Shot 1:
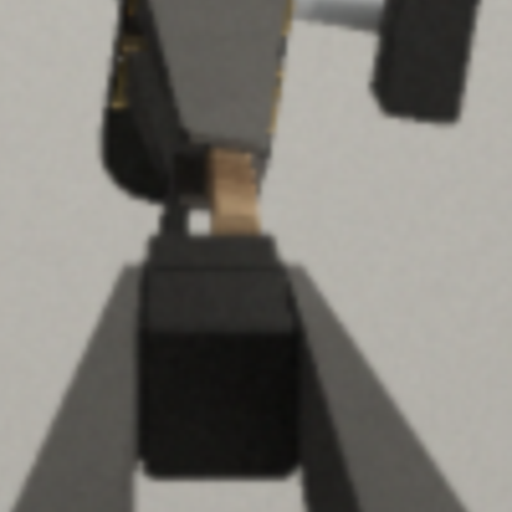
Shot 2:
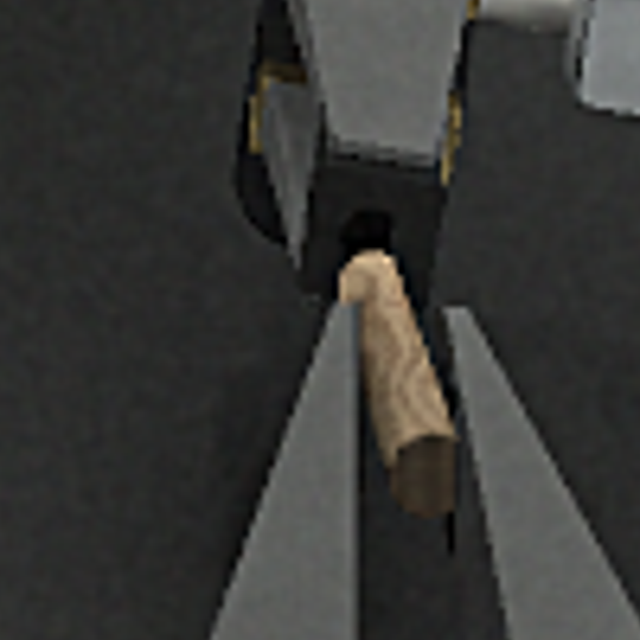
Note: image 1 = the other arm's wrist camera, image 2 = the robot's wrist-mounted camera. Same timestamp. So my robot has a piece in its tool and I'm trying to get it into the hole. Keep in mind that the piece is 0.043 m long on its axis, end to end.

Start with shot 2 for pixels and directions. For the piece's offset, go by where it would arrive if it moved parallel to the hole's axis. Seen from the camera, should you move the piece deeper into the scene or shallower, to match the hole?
Deeper
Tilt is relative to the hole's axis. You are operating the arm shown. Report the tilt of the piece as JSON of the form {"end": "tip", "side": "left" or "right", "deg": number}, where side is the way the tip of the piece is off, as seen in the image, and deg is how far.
{"end": "tip", "side": "left", "deg": 8}
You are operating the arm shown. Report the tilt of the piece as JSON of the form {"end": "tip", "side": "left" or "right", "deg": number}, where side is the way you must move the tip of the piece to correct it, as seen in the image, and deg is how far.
{"end": "tip", "side": "right", "deg": 8}
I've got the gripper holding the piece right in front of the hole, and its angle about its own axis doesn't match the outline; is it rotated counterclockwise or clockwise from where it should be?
It's rotated 9° counterclockwise from where it should be.
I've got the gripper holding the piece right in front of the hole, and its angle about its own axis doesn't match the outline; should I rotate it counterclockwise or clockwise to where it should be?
Rotate it 9° clockwise.
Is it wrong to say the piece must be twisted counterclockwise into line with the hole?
Yes
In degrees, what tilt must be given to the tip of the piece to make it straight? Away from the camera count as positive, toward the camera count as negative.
+2°
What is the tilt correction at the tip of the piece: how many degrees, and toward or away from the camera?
2° away from the camera
